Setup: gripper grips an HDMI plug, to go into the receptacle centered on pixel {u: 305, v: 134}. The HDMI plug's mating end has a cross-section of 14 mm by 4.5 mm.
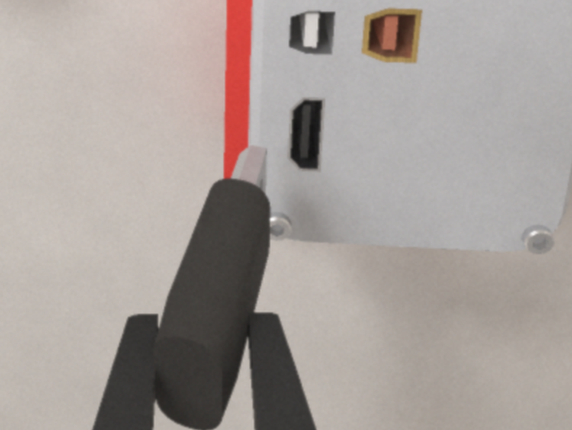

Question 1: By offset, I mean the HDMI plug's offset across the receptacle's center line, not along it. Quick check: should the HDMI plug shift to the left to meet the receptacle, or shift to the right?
It should shift to the right.
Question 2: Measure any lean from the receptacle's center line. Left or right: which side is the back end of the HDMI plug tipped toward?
Left
